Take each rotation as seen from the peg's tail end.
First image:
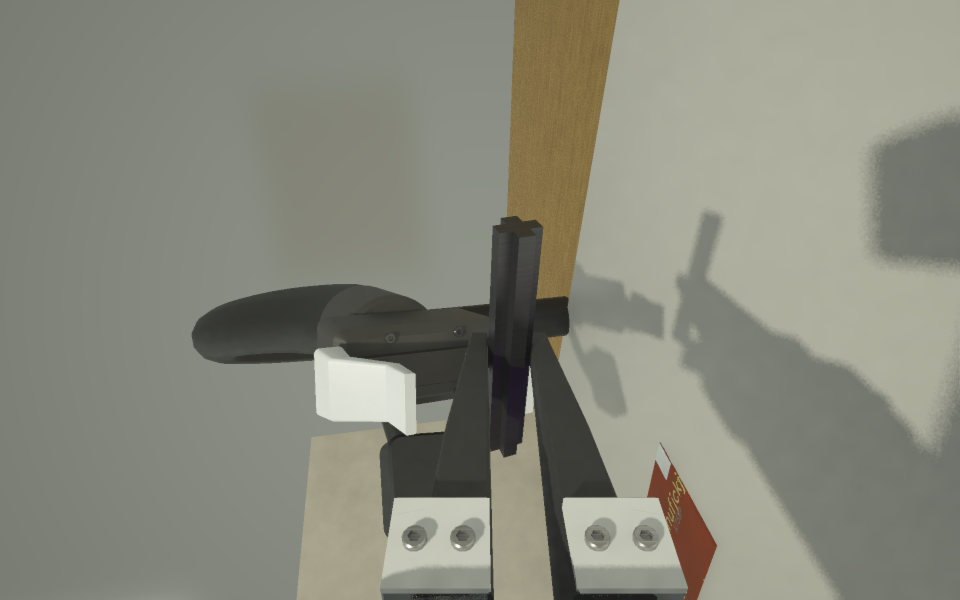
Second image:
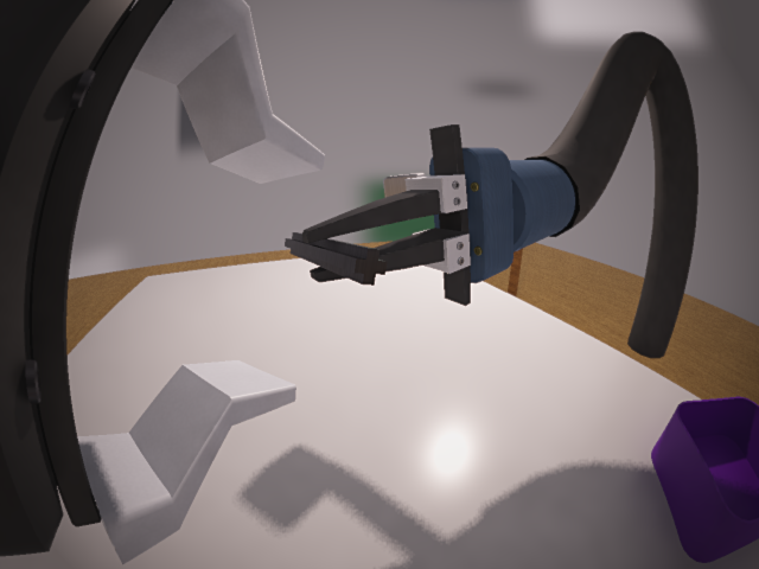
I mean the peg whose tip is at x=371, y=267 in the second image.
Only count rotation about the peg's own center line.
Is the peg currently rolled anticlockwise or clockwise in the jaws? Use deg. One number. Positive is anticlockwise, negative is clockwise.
20

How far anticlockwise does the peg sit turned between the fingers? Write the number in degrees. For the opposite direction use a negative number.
20
